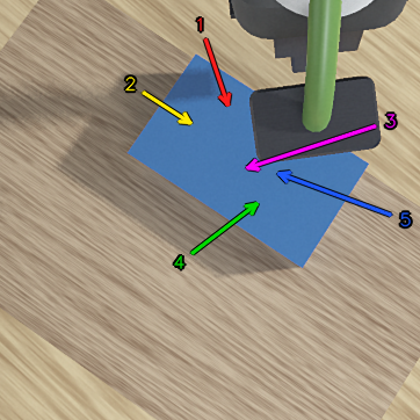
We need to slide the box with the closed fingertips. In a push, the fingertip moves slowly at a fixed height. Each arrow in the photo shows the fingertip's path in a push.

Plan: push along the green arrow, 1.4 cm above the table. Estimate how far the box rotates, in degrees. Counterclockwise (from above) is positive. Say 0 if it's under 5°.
26
